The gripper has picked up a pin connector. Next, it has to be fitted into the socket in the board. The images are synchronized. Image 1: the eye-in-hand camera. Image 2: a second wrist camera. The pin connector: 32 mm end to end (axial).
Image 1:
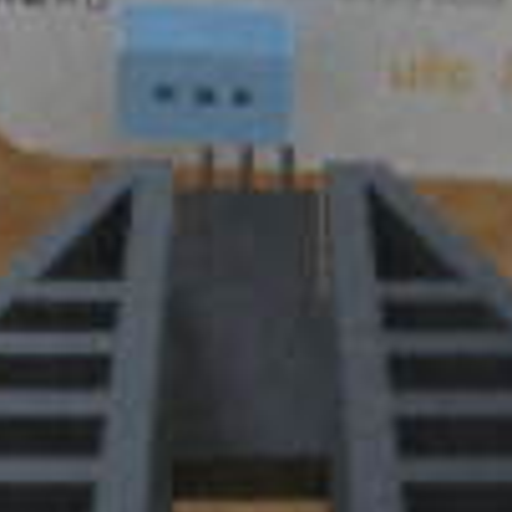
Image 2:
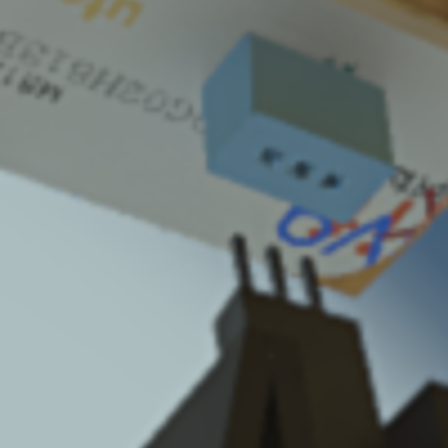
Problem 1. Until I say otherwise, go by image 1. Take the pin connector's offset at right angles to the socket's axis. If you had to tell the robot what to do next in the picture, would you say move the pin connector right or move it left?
I'd say move it left.

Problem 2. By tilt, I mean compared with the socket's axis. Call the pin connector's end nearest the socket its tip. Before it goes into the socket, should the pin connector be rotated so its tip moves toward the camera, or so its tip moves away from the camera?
It should be rotated so its tip moves away from the camera.

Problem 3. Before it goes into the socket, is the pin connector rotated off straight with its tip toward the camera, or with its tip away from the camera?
It's rotated with its tip toward the camera.

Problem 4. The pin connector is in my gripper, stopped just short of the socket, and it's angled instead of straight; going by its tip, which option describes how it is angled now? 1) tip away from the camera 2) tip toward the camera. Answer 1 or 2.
2
